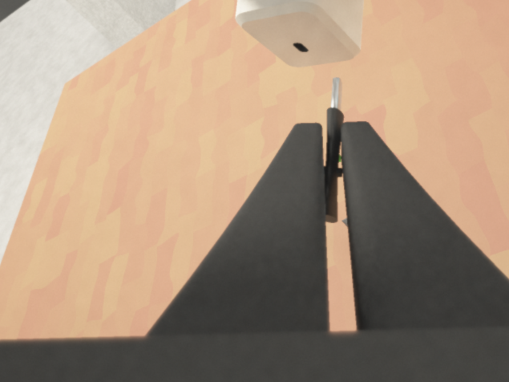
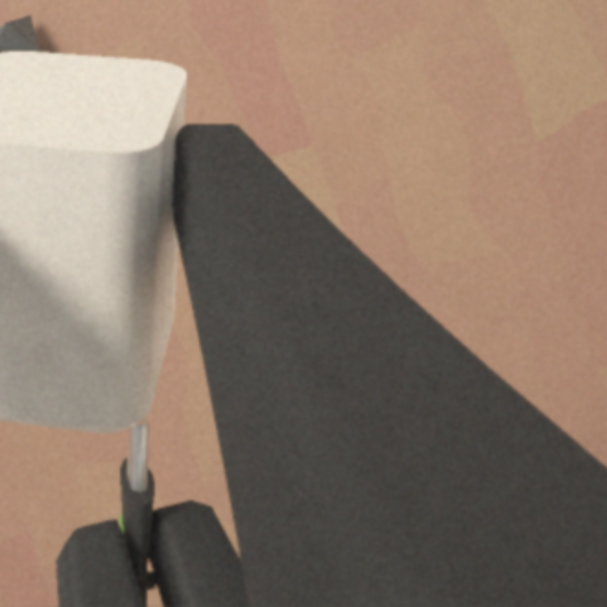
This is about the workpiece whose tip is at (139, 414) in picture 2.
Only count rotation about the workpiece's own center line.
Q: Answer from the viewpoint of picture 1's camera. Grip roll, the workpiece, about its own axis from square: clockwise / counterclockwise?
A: counterclockwise
